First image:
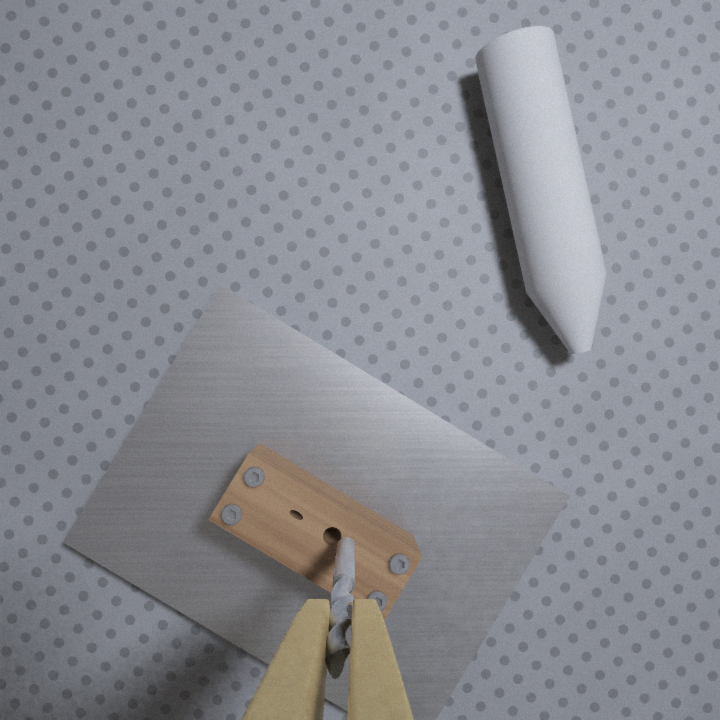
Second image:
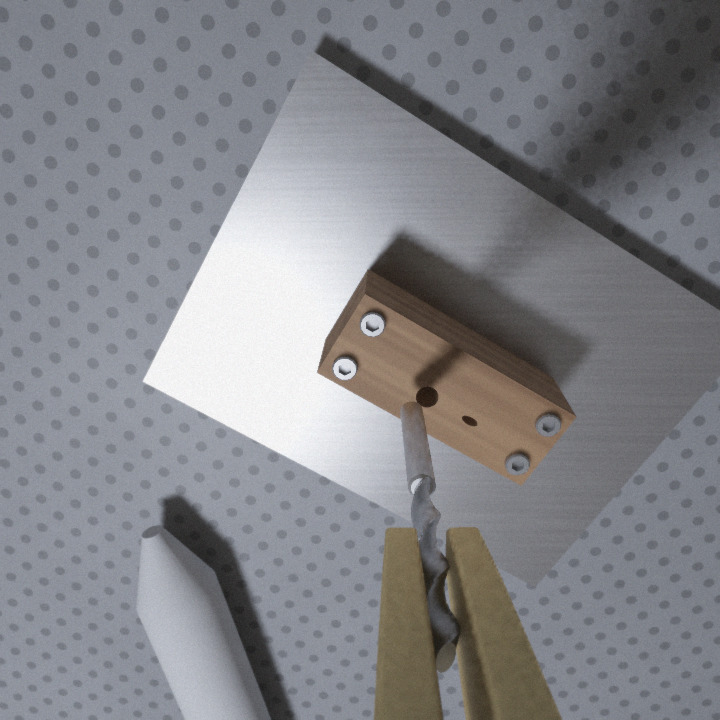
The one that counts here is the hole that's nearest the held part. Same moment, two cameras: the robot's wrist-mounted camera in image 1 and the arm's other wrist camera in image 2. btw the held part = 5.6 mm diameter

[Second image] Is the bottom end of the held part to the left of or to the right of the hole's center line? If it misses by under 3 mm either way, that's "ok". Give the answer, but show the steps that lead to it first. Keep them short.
Leading end at x=411, y=410, hole at x=427, y=397
Gap along the axis ≈ 9.2 mm
Pushed straight in, it lands at x=410, y=395
Its miss has a component of 16.7 px left
Scale that way ≈ 3.82 px/mm
Offset = 16.7 / 3.82 = 4.4 mm
Answer: Left

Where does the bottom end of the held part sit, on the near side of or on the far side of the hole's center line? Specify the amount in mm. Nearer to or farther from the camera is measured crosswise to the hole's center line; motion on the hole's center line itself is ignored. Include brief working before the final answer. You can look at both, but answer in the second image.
The second image: leading end at x=411, y=410, hole at x=427, y=397
The first image: leading end at x=346, y=545, hole at x=332, y=536
Let g be the gap along the axis, d the offset away from the second image's camera, and s the offset to the right in the second image
s ≈ -4.4 mm
In the second image it looks 2.8 mm out along the axis: 0.42 g + 0.91 d + 0.03 s = 2.8
In the first image it looks 2.5 mm out along the axis: 0.25 g - 0.95 d + 0.17 s = 2.5
Solving: g = 9.2 mm, d = -1.0 mm
Answer: 1.0 mm to the near side

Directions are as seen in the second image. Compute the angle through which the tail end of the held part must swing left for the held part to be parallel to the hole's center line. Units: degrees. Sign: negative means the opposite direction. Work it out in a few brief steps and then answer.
Leading end at x=411, y=410
50 mm back along its center line: x=428, y=531
If it were straight, that would be at x=421, y=532
The difference has a component of 7.2 px right
At about 5.57 px/mm, that's 7.2 / 5.57 = 1.3 mm
Its tail end leans asin(1.3 / 50) = 1° that way, so its leading end points left
Answer: 1

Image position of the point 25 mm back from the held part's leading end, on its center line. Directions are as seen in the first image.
x=344, y=571

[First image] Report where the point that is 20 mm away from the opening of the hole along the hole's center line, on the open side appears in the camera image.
x=331, y=554

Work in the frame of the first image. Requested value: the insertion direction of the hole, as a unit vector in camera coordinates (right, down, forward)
[-0.03, 0.00, 1.00]

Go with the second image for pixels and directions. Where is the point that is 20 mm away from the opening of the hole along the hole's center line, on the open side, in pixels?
x=432, y=432

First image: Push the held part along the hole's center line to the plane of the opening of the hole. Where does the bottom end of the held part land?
x=346, y=537
